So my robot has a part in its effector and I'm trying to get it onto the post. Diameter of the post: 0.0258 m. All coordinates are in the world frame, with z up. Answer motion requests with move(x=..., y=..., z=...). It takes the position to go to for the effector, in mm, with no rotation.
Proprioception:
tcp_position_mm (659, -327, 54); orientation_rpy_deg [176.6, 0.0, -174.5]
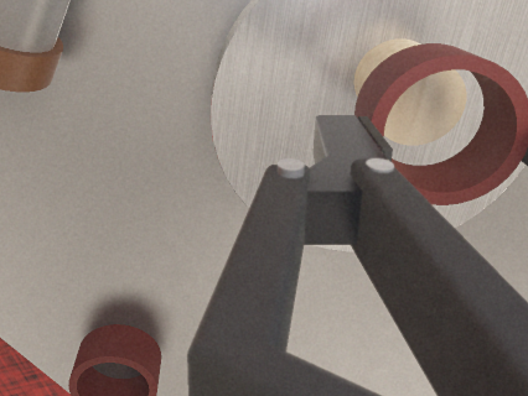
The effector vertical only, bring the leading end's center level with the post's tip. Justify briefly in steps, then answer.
Now at (659, -327, 54)
Move by (0, 0, -10)
x: 659 + 0 = 659
y: -327 + 0 = -327
z: 54 - 10 = 44
So: move(x=659, y=-327, z=44)
